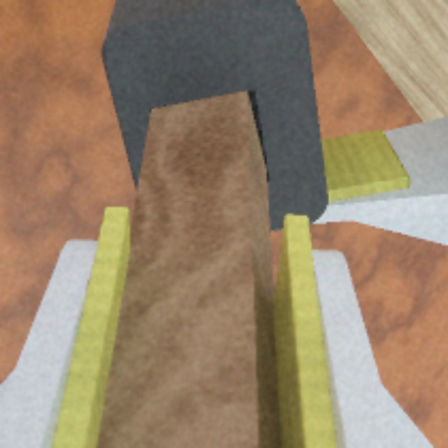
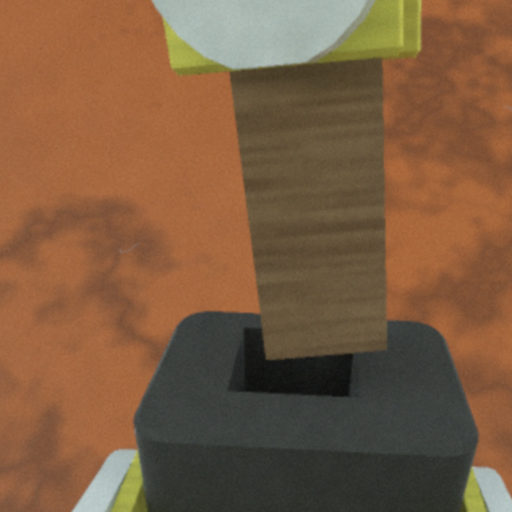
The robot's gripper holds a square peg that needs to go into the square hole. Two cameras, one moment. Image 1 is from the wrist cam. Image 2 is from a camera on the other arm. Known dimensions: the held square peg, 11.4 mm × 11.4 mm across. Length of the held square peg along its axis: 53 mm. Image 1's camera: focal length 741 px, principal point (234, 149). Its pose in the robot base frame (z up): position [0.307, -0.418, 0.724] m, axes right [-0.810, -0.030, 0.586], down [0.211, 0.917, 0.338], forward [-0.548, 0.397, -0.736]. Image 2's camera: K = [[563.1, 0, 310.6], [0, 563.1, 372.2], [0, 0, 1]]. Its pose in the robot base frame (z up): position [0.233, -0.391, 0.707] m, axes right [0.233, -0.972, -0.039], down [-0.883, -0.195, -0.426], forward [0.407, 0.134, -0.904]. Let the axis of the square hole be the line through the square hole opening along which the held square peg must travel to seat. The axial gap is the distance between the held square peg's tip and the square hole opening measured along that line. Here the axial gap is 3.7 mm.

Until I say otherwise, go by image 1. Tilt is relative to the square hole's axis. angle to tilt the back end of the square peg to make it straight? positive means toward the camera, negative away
+7.6°
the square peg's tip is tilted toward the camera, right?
yes
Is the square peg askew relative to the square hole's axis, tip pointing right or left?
right
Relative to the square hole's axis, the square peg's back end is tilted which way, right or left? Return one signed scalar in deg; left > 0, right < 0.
4.2
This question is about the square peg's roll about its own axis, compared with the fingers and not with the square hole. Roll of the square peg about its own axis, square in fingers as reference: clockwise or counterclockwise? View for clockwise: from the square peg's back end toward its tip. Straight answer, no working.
counterclockwise
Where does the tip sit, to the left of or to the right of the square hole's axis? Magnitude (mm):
0.1 mm left
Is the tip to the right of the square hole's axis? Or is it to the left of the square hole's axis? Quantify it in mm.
0.1 mm left
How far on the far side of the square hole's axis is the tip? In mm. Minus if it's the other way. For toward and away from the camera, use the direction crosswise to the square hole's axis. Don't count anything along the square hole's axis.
-2.6
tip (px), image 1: (210, 140)
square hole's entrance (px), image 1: (212, 146)
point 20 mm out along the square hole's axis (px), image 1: (219, 232)
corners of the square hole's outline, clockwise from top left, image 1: (150, 108), (255, 89), (270, 181), (171, 199)
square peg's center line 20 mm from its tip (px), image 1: (205, 253)
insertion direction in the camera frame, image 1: [-0.07, -0.44, 0.89]
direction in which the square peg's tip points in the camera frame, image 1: [0.00, -0.56, 0.83]
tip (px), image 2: (323, 330)
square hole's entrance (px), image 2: (297, 359)
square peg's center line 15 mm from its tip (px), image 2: (312, 178)
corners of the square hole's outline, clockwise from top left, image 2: (243, 327), (355, 333), (360, 397), (227, 391)
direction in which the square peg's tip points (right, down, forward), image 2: [0.08, 0.88, 0.47]
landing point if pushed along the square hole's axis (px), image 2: (321, 361)
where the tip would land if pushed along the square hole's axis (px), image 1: (209, 127)
